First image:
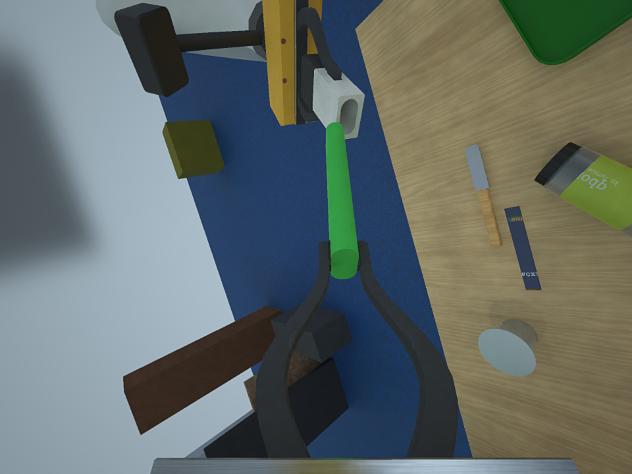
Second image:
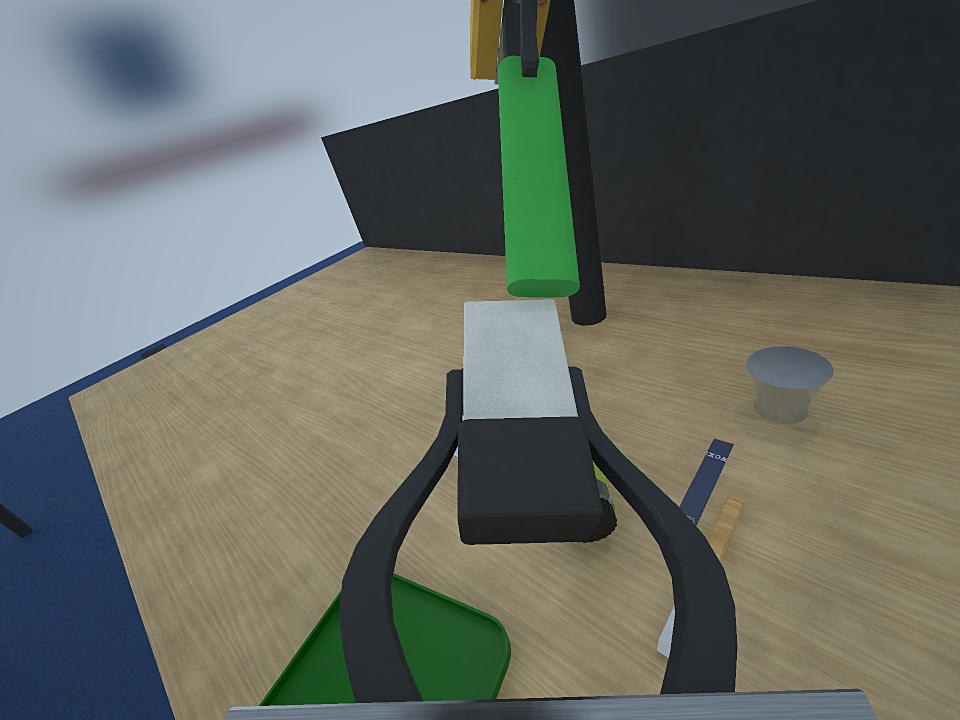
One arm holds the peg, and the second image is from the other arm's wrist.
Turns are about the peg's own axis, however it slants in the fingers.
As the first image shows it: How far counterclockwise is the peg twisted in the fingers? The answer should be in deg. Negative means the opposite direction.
0
